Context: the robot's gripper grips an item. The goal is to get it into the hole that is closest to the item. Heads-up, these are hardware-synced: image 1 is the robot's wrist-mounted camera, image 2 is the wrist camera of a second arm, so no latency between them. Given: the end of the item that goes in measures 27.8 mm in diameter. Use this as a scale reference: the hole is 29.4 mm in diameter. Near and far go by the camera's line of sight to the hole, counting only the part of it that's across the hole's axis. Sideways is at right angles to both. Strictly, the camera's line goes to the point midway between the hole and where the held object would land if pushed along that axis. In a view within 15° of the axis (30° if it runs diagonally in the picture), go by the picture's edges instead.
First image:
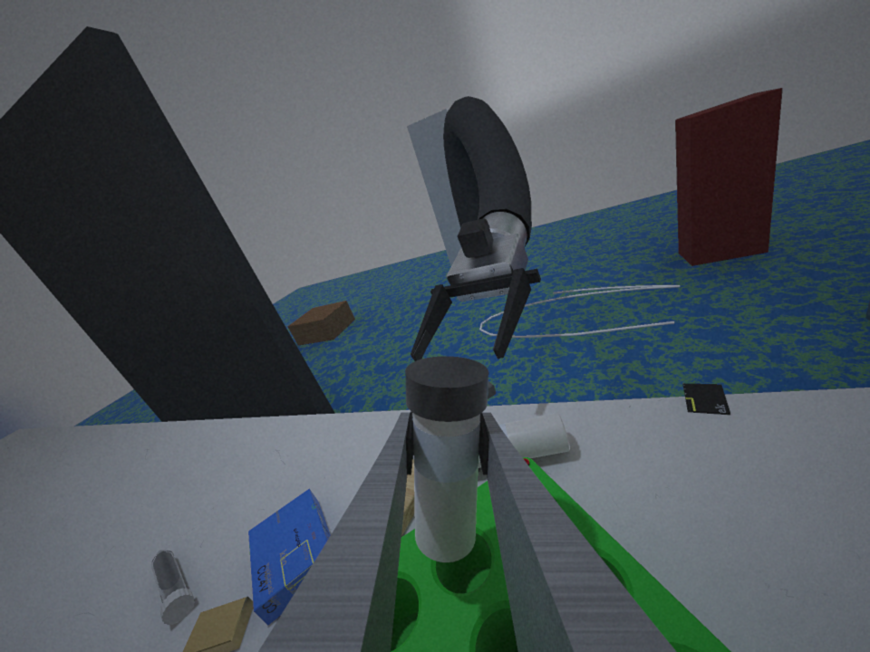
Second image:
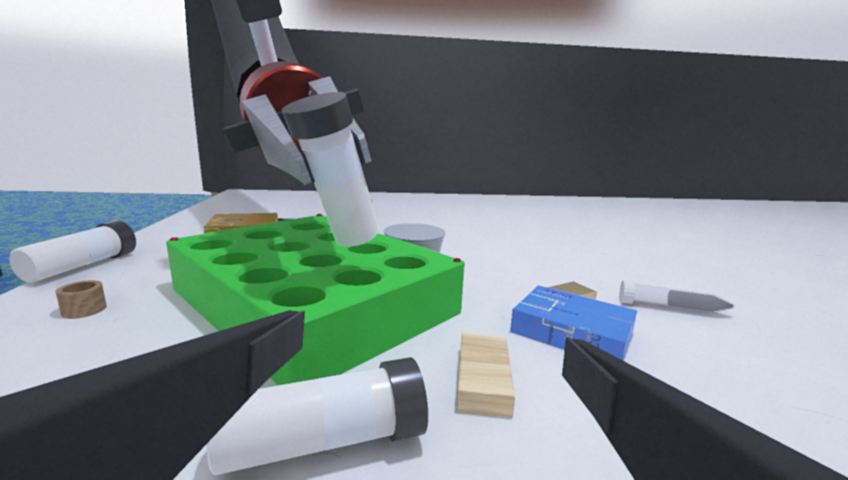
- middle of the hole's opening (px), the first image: [462, 557]
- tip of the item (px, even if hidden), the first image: [445, 535]
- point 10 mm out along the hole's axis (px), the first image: [456, 545]
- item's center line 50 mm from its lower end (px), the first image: [446, 440]
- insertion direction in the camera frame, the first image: [0.31, 0.86, 0.39]
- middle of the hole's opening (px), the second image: [358, 275]
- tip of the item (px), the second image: [357, 234]
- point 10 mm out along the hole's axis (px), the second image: [357, 260]
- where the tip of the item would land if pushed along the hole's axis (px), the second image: [357, 272]
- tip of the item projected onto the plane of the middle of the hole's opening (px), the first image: [460, 567]

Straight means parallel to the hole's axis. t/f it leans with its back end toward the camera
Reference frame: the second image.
true

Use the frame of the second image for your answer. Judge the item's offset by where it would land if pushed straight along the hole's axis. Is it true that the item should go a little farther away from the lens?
No

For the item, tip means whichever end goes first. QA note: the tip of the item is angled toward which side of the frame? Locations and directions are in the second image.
Right

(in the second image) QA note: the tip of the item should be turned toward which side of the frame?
Left

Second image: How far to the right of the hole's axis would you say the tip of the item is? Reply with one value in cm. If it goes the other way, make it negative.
-0.01
